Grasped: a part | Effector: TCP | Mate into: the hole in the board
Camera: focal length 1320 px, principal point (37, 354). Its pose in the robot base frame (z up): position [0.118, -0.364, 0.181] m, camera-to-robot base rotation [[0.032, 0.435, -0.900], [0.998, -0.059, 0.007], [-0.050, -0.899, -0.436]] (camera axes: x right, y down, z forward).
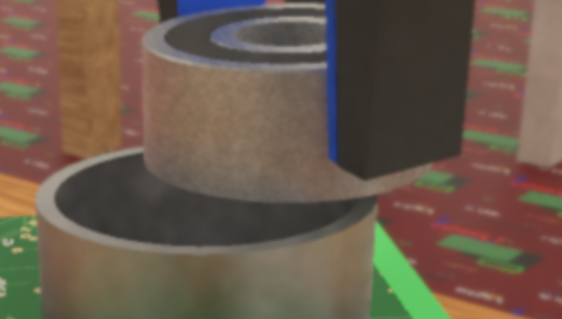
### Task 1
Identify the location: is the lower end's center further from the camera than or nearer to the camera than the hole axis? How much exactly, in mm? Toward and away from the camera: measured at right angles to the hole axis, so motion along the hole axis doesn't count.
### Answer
9 mm further
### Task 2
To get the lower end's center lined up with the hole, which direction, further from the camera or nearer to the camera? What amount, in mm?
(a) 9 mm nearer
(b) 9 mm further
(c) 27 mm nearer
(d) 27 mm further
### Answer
a
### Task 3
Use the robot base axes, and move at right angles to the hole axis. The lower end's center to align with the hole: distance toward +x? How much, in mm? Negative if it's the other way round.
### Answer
7
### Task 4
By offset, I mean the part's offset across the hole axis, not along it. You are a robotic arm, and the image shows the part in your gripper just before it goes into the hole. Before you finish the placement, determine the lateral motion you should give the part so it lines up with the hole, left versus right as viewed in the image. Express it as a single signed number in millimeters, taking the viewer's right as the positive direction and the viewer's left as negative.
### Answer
-10 mm
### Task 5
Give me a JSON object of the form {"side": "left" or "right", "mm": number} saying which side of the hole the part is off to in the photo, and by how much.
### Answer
{"side": "right", "mm": 10}
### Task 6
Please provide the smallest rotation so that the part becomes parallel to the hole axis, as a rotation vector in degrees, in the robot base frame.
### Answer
[0, 0, 0]
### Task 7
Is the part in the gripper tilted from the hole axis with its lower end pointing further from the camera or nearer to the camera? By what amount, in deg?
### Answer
0.0 degrees
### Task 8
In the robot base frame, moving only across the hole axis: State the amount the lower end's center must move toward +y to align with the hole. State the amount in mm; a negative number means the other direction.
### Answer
-12
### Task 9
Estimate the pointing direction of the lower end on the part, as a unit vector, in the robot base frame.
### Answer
[0.00, 0.00, -1.00]
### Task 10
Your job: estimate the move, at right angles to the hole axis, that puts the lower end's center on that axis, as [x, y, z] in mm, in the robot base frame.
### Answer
[6.7, -11.6, 0.0]
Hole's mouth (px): (204, 191)
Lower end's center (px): (286, 155)
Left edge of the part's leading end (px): (144, 155)
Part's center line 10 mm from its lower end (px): (288, 78)
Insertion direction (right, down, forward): [0.05, 0.90, 0.44]
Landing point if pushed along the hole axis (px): (285, 170)
